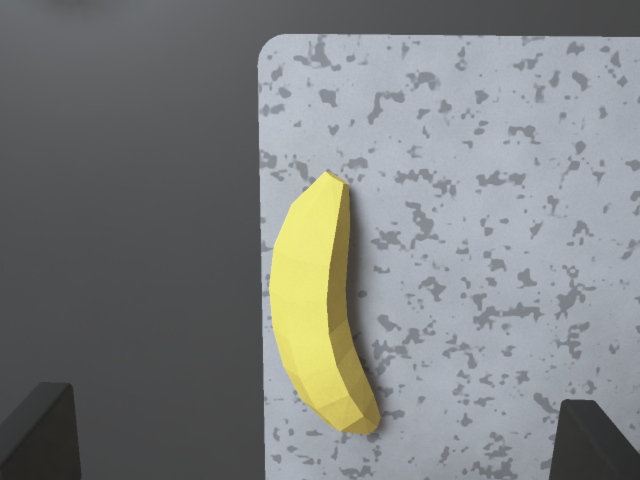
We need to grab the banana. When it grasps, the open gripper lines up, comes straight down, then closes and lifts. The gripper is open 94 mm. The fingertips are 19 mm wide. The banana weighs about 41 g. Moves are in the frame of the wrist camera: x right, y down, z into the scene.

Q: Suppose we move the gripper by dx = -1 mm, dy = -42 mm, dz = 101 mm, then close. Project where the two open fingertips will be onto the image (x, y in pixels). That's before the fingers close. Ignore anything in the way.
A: (190, 229) and (441, 237)

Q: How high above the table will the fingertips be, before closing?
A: 6 mm

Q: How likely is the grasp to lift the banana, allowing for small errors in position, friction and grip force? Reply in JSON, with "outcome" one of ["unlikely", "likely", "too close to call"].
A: {"outcome": "likely"}
